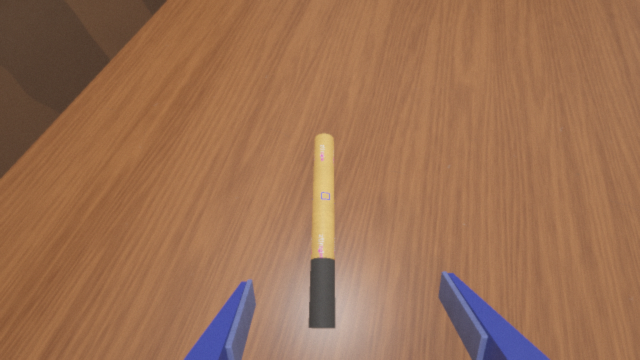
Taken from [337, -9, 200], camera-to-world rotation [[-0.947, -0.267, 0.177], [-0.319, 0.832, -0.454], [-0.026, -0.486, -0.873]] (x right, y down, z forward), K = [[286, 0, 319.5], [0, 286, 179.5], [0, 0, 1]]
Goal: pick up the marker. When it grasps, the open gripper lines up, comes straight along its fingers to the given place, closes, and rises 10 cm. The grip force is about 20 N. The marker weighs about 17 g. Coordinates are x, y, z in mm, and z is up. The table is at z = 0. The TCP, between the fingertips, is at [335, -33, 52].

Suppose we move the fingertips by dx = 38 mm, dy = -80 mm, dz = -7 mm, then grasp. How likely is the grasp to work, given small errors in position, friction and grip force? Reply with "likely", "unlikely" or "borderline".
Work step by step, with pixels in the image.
Open fingertips: [255, 152] and [392, 146]
Their height above the table: 45 mm
Way in: clear.
Between the pads: nothing. They close 30 mm to the side of it.
Answer: unlikely

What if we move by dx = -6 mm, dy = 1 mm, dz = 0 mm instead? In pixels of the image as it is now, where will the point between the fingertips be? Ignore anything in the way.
[358, 293]

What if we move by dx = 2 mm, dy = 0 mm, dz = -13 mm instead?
[342, 290]

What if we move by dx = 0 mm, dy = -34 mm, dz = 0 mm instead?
[364, 225]

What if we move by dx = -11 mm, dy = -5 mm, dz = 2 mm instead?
[372, 283]

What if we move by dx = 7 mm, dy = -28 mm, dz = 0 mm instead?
[349, 231]
